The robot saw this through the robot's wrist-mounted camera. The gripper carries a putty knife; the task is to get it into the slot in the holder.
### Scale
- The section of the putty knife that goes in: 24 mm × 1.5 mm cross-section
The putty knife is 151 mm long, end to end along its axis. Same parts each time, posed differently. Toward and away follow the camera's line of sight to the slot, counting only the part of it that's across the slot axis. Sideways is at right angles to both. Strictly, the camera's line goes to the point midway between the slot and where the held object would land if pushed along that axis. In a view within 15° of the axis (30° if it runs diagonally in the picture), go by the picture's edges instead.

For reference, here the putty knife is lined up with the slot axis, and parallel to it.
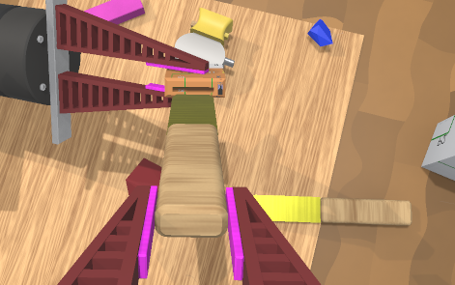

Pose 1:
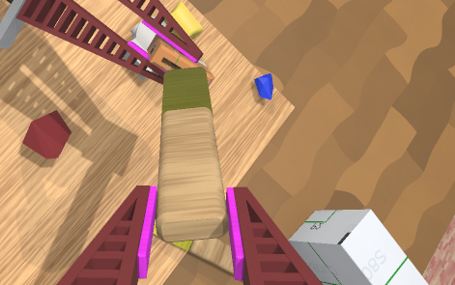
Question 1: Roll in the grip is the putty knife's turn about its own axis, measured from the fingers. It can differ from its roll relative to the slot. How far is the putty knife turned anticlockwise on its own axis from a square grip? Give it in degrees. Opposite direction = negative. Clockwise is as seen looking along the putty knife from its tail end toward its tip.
7
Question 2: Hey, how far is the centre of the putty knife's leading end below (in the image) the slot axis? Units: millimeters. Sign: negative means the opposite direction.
-1
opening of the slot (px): (180, 70)
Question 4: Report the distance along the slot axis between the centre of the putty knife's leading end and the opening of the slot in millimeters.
Hard to tell from nearly end-on: about 0 to 21 mm. A look from the side would settle it.

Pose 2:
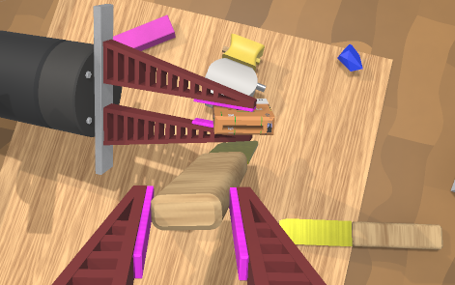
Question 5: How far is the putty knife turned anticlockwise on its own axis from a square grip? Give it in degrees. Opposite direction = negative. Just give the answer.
6
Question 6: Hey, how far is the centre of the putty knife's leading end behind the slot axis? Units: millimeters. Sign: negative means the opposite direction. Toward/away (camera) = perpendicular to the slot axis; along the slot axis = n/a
2
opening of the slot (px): (242, 127)
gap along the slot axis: 17 mm

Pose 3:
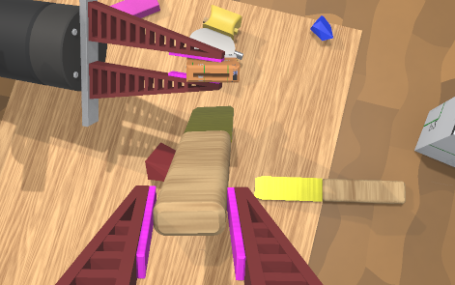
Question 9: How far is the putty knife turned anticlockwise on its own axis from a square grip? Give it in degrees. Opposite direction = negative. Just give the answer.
4
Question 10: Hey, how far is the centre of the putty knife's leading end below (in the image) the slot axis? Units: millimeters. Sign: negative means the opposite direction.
5
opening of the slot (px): (211, 75)
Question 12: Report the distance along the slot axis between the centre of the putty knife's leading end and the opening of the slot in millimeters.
Hard to tell from nearly end-on: about 47 to 84 mm. A look from the side would settle it.

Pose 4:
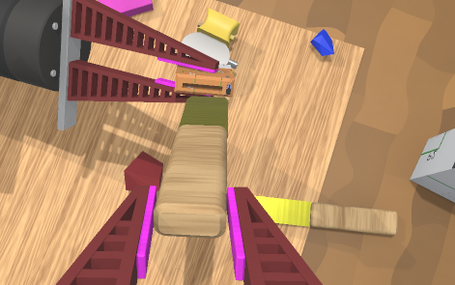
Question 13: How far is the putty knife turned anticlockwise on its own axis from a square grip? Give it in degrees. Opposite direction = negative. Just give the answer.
0
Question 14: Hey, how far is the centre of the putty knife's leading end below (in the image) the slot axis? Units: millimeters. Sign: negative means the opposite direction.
0
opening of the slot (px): (202, 87)
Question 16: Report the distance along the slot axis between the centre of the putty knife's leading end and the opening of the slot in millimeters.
Hard to tell from nearly end-on: about 11 to 44 mm. A look from the side would settle it.

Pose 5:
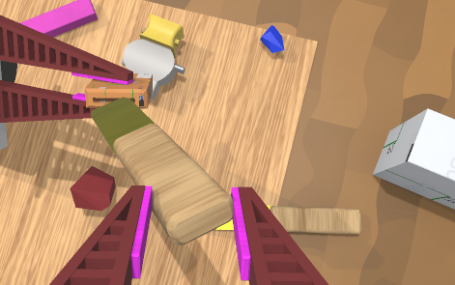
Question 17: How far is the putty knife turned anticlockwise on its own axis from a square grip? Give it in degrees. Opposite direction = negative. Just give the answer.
19
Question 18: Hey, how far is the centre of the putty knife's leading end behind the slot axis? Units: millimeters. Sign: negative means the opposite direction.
-1
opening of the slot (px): (113, 100)
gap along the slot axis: 14 mm

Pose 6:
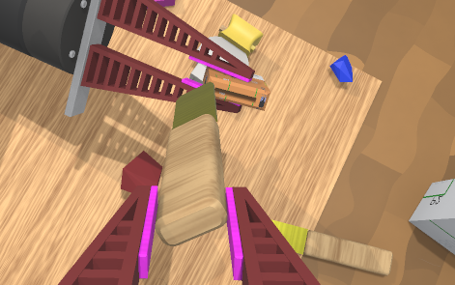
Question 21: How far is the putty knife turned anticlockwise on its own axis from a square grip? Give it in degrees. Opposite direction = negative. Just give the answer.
28
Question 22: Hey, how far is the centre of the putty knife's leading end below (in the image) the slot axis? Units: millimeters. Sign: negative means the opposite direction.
-4
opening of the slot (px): (235, 95)
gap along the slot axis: 0 mm

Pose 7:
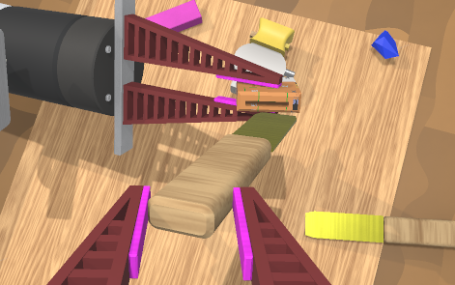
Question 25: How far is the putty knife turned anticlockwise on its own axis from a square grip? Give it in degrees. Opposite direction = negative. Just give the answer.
-1
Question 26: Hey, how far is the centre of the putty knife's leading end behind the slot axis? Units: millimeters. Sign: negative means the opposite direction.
6
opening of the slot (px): (266, 104)
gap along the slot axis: 9 mm
